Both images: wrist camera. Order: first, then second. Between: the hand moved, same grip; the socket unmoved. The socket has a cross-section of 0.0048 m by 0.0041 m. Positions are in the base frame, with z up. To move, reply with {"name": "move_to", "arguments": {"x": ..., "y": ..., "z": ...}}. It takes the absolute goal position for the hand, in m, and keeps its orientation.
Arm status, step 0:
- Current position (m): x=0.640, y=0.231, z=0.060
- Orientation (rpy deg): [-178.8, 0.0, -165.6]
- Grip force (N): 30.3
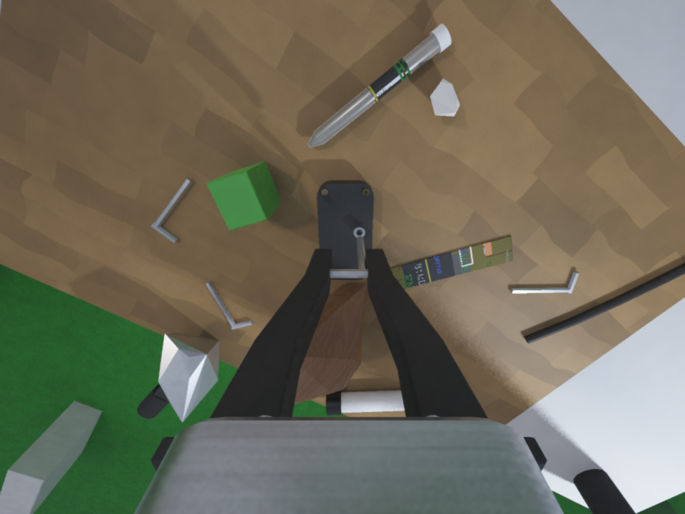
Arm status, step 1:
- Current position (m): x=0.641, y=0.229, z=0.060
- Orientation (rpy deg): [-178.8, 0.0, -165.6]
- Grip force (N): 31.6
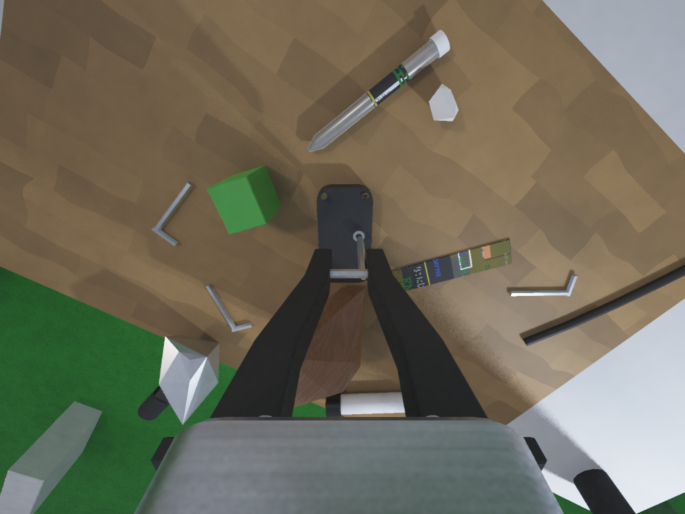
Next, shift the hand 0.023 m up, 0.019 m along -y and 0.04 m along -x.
{"name": "move_to", "arguments": {"x": 0.601, "y": 0.210, "z": 0.083}}
